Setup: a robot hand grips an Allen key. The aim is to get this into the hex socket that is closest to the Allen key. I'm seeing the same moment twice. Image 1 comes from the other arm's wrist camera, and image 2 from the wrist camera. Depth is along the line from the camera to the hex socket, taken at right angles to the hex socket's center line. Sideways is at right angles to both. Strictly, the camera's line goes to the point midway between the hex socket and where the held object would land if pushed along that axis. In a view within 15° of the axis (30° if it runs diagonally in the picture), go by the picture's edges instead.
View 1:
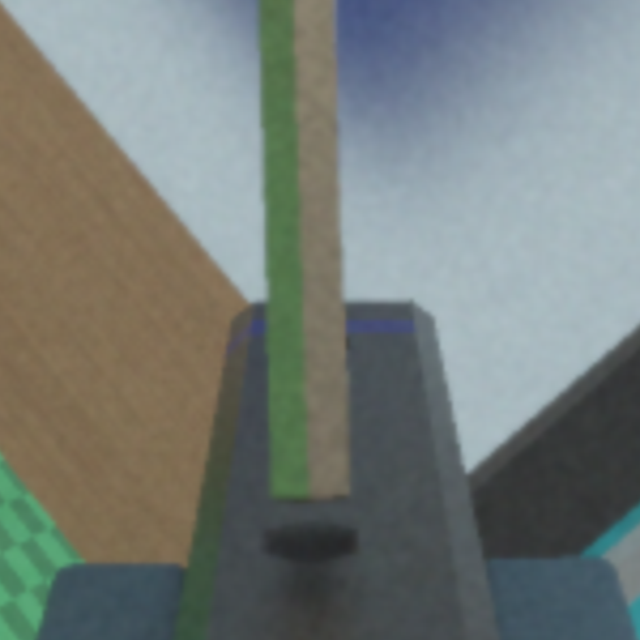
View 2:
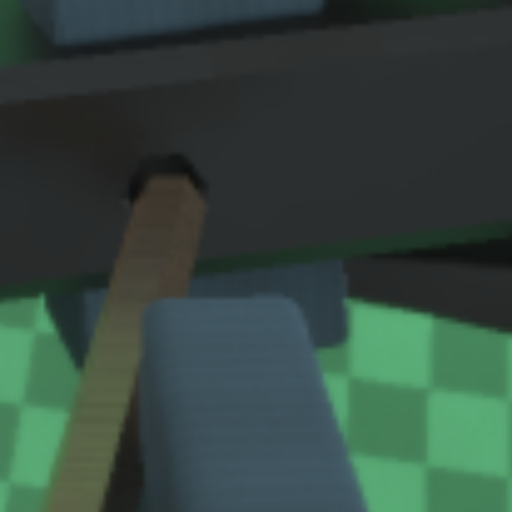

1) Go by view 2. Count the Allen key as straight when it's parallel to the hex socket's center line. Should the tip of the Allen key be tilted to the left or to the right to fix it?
The tip should be tilted to the left.

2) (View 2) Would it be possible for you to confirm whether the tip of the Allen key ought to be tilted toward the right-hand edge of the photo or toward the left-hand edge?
It ought to be tilted toward the left-hand edge.

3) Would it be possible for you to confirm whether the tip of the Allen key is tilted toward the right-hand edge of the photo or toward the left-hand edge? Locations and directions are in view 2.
It is tilted toward the right-hand edge.
